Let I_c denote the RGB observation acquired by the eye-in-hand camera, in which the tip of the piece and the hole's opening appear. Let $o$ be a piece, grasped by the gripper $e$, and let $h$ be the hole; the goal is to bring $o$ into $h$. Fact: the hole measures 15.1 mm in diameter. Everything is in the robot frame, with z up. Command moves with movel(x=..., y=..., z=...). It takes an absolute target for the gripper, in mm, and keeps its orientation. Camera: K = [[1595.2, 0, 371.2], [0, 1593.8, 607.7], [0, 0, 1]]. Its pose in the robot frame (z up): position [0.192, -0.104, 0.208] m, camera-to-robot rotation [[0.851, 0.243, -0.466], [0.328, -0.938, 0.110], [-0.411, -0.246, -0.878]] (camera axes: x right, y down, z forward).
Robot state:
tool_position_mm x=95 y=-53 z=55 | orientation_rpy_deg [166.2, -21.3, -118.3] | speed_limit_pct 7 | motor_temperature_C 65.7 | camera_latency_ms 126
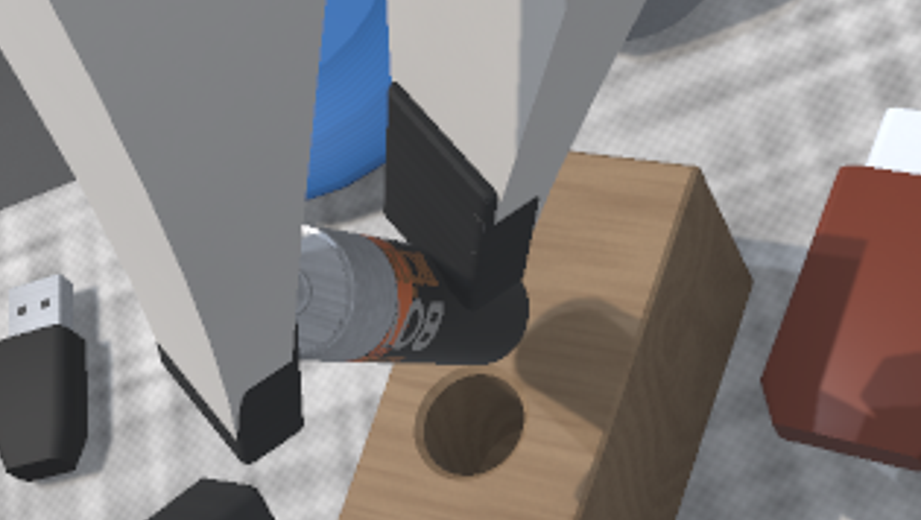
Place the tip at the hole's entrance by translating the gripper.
movel(x=93, y=-65, z=43)
